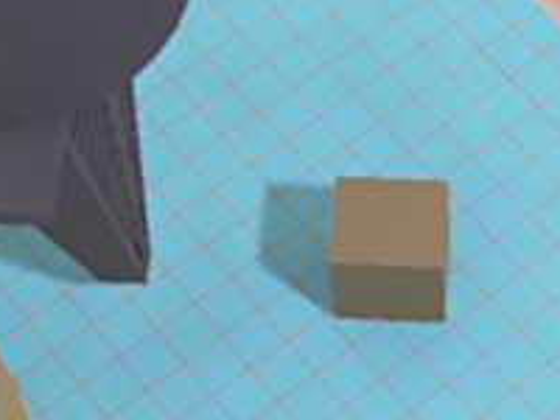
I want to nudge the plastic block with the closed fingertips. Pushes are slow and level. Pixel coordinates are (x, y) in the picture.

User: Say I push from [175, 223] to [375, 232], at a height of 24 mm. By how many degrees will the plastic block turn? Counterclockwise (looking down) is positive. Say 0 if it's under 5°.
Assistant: 0
